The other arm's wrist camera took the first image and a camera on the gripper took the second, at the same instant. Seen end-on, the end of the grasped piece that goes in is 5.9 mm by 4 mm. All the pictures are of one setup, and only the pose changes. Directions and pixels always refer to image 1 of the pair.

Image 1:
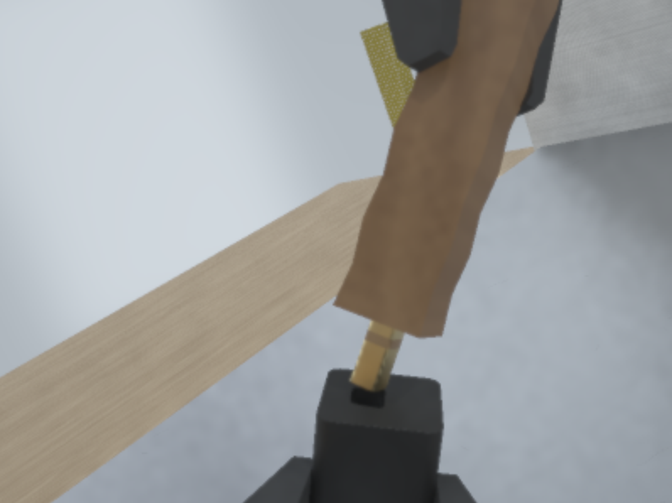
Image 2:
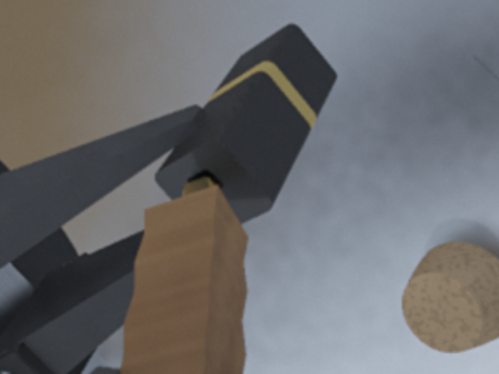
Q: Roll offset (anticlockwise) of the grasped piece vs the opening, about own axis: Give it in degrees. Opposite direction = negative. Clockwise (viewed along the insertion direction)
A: -18
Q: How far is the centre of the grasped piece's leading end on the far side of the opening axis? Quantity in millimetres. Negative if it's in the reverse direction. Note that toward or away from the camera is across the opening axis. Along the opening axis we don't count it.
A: 0
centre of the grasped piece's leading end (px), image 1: (367, 385)
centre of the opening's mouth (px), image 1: (368, 396)
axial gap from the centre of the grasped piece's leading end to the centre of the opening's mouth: 2 mm

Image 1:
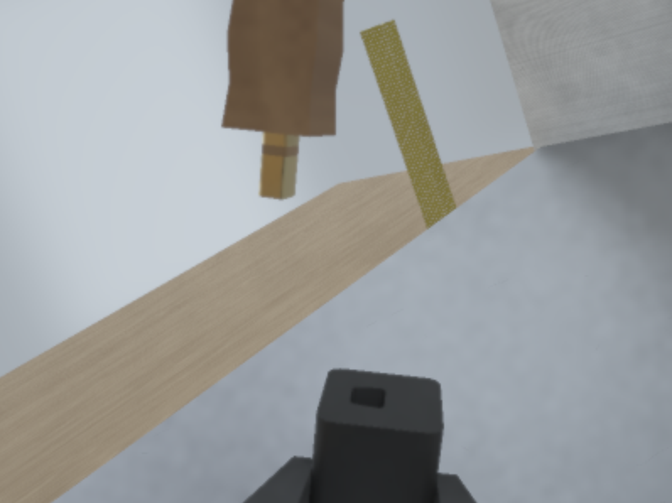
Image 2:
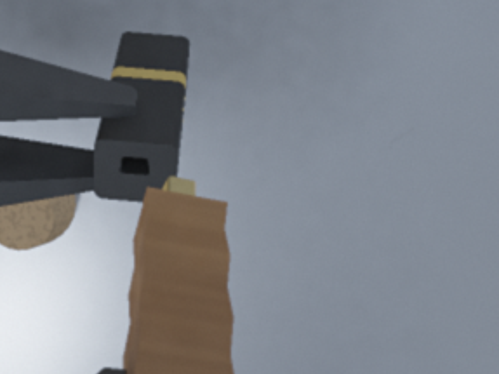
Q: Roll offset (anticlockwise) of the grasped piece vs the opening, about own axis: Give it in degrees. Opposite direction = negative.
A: -10
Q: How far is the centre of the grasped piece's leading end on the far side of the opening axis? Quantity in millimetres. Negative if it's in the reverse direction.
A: 12
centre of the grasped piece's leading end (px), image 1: (276, 196)
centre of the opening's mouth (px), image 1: (368, 396)
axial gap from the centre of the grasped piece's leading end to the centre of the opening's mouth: 25 mm

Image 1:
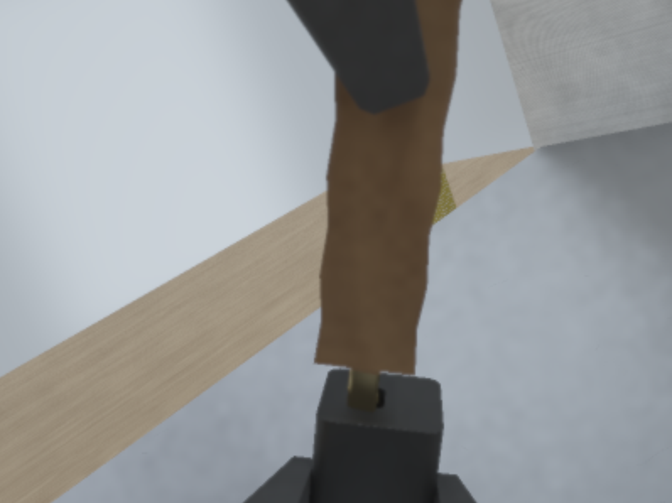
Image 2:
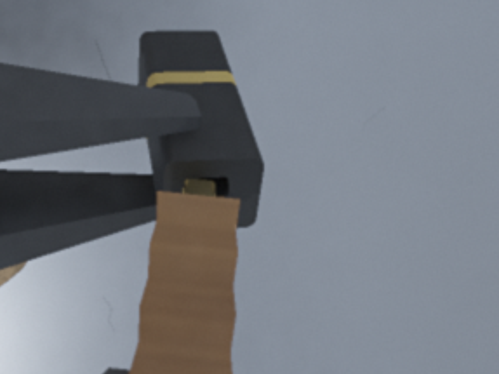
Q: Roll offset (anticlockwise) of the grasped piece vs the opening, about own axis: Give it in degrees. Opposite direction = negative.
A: 0
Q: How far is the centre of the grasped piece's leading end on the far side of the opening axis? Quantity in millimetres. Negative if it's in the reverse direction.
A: -2
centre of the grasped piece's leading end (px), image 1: (362, 398)
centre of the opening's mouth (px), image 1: (368, 396)
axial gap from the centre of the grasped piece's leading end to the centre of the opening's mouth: 1 mm

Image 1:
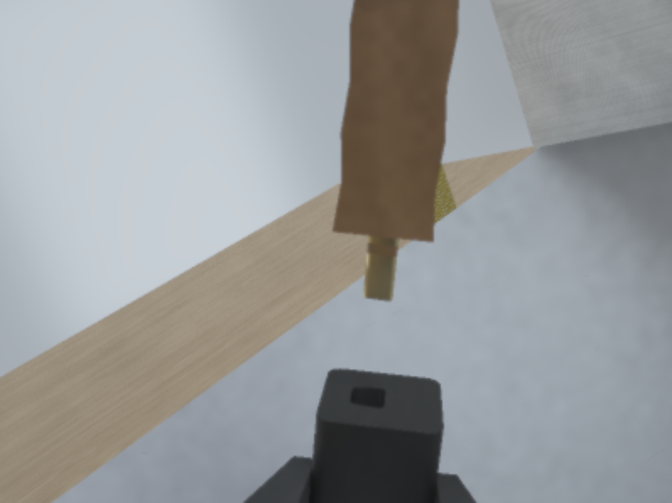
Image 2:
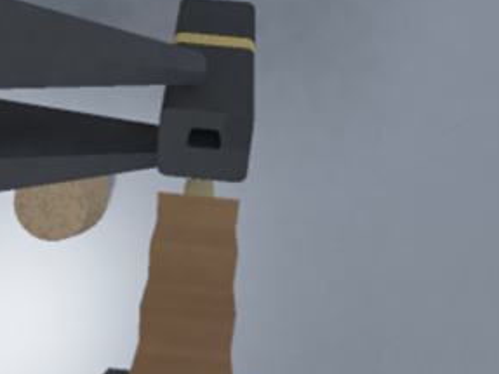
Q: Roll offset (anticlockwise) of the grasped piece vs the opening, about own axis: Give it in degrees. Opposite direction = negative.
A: 0
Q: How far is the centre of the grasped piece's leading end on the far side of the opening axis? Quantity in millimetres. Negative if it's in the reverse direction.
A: 0
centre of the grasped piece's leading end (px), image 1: (378, 294)
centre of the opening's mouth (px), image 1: (368, 396)
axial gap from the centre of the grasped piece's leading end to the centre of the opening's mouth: 15 mm

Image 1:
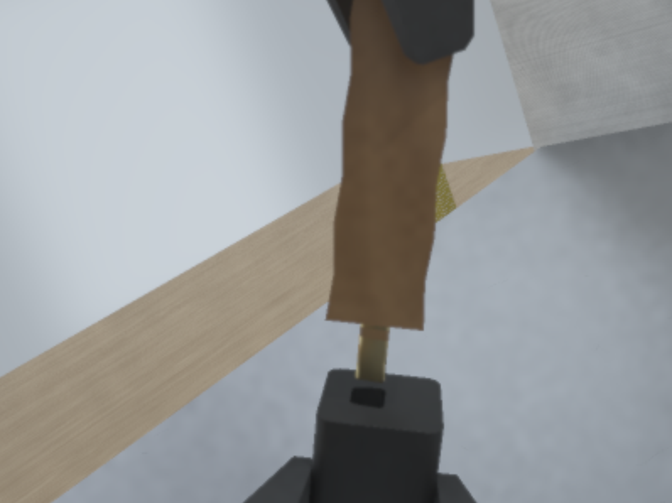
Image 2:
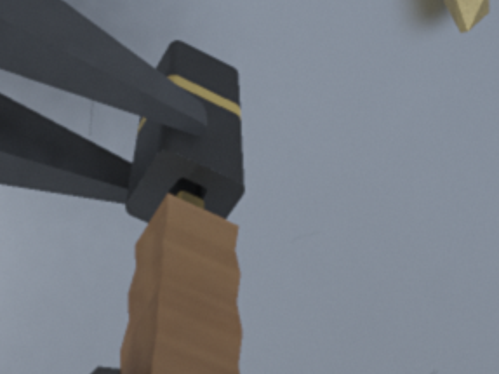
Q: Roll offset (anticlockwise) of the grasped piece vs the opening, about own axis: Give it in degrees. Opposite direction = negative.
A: 0
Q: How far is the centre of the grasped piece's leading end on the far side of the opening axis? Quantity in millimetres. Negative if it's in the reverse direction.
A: 0
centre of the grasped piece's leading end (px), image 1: (370, 373)
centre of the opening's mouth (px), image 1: (368, 396)
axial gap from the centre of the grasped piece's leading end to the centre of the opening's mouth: 3 mm

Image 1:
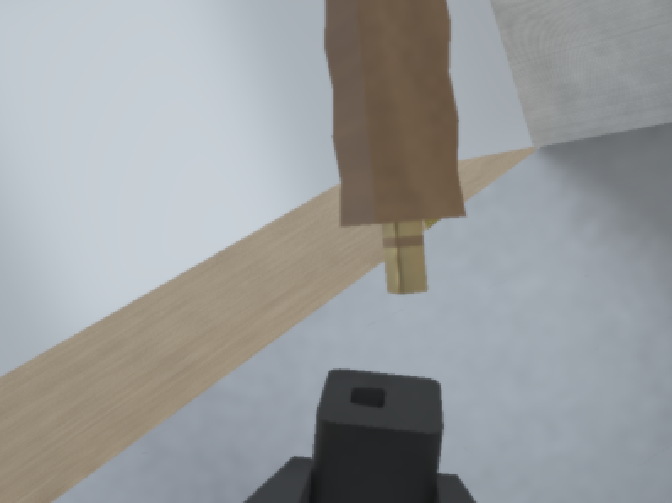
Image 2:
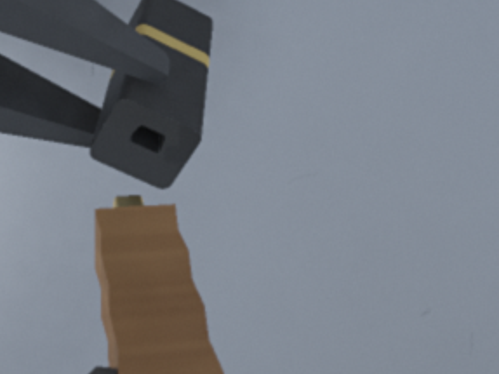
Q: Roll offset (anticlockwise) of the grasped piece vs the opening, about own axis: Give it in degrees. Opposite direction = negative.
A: 24
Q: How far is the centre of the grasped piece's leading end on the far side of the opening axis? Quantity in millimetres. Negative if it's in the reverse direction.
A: 0
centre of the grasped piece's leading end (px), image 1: (406, 292)
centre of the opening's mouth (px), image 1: (368, 396)
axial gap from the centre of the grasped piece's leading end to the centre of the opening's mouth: 16 mm
